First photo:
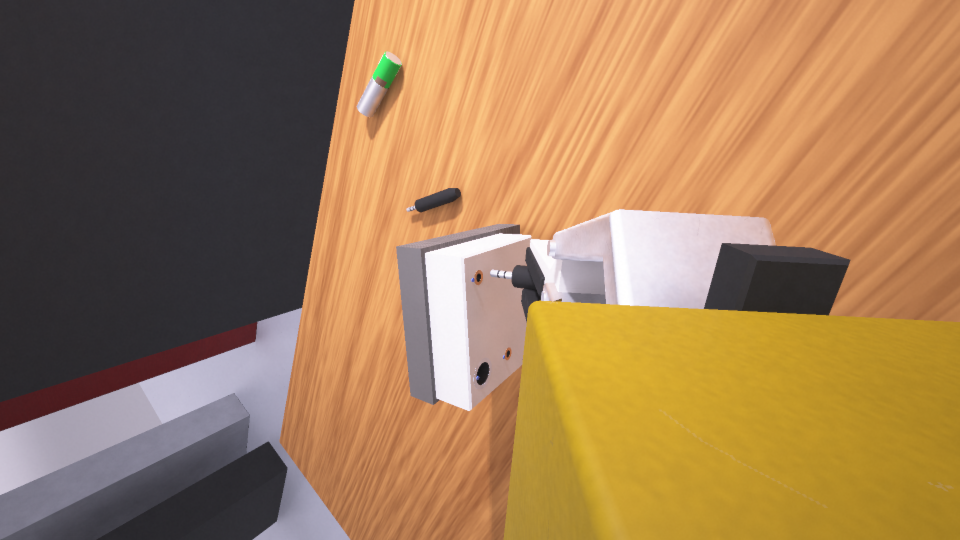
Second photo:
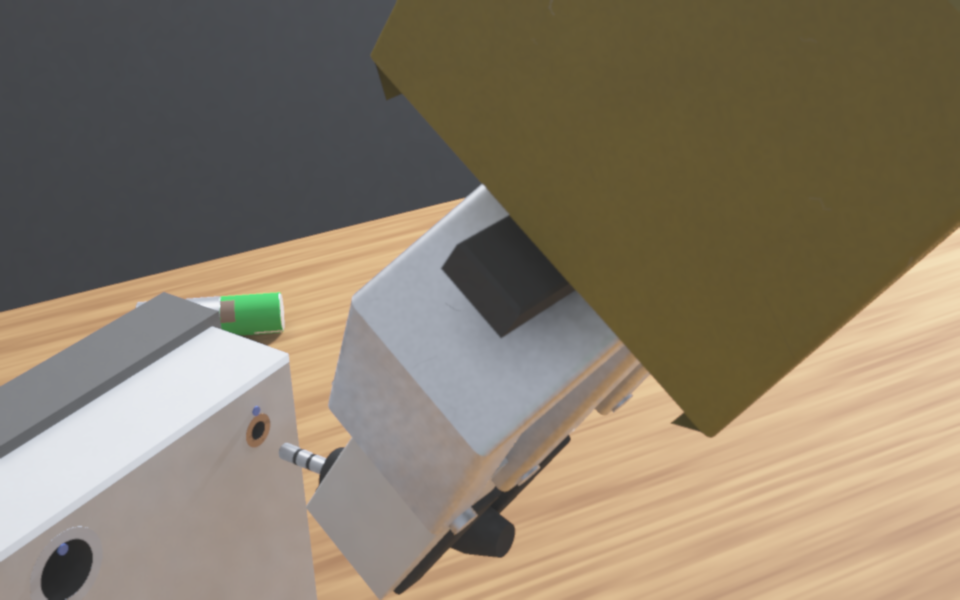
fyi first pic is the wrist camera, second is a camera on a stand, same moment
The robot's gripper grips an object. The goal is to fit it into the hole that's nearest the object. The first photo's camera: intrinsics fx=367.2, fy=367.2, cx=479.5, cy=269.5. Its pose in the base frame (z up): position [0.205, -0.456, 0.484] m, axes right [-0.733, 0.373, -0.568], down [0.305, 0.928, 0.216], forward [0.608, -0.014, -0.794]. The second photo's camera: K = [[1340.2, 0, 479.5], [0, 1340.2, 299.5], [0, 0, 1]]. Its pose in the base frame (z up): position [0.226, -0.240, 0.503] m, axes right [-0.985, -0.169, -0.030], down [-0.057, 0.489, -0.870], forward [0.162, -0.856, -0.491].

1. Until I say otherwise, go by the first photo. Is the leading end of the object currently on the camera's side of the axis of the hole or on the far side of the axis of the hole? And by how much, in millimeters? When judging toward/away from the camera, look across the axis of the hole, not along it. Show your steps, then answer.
The first photo: leading end at (491, 273), hole at (478, 277)
The second photo: leading end at (282, 450), hole at (258, 430)
Let g be the gap along the axis, d the offset away from the first photo's camera, and s the offset downward in the first photo
s ≈ -2.9 mm
In the first photo it looks 5.8 mm out along the axis: 0.83 g + 0.56 d + 0.01 s = 5.8
In the second photo it looks 1.9 mm across the axis (down is positive): 0.89 d + 0.46 s = 1.9
Solving: g = 4.6 mm, d = 3.6 mm
Answer: 3.6 mm to the far side

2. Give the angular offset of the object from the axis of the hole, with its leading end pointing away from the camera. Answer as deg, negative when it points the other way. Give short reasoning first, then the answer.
If it were straight, the object would be seen about 58° from end-on
It's seen about 58° from end-on
Its tail end leans 58 - 58 = 0°
Answer: 0

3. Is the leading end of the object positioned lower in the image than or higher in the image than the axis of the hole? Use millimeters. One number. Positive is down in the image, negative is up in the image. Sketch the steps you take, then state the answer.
Leading end at (491, 273), hole at (478, 277)
Gap along the axis ≈ 4.5 mm
Pushed straight in, it lands at (483, 272)
Its miss has a component of 6.1 px up in the image
Scale that way ≈ 2.07 px/mm
Offset = 6.1 / 2.07 = 2.9 mm
Answer: -2.9

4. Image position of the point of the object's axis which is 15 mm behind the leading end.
(518, 276)

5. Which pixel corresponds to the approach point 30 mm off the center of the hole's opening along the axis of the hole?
(535, 285)

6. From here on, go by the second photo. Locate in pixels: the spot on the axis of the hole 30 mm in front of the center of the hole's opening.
(373, 476)

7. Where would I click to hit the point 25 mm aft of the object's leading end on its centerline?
(378, 489)

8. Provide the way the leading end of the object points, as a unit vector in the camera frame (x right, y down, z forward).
[-0.83, -0.25, 0.50]

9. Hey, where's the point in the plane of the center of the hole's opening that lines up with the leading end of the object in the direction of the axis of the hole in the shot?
(266, 443)

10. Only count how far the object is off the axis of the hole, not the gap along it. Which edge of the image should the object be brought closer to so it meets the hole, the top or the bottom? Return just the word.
top

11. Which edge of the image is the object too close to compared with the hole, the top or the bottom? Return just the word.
bottom

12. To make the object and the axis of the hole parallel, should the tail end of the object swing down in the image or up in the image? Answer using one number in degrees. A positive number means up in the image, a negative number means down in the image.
0
